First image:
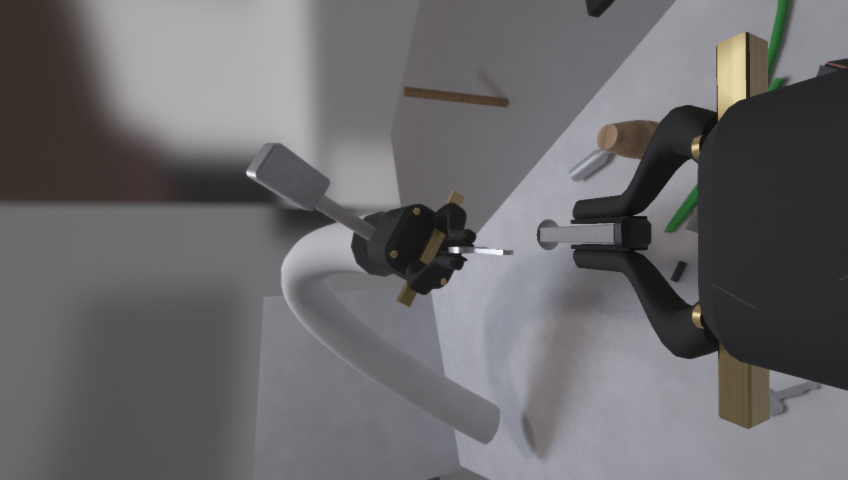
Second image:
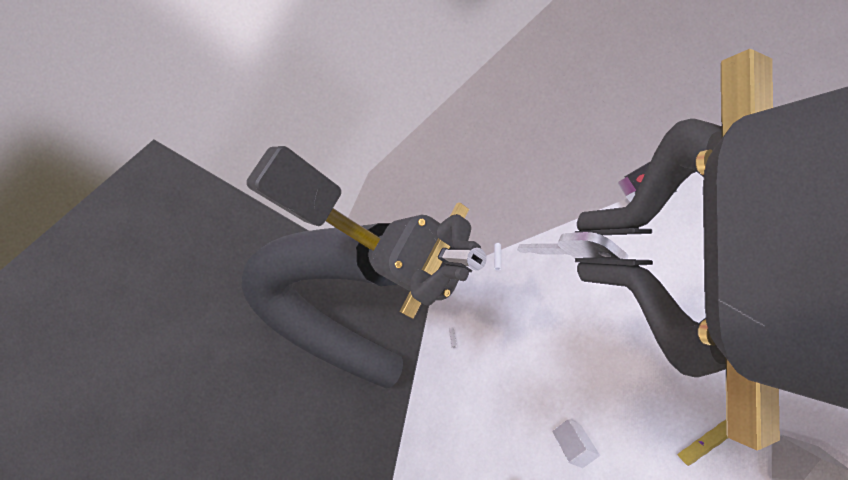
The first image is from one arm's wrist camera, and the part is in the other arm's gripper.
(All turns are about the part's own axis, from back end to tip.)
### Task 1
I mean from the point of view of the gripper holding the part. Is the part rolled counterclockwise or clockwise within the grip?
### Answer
Clockwise
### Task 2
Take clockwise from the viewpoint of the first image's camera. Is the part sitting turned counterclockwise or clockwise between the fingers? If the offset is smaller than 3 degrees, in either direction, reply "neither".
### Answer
Counterclockwise
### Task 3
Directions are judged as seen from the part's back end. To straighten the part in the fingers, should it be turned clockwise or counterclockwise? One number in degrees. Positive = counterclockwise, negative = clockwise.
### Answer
29
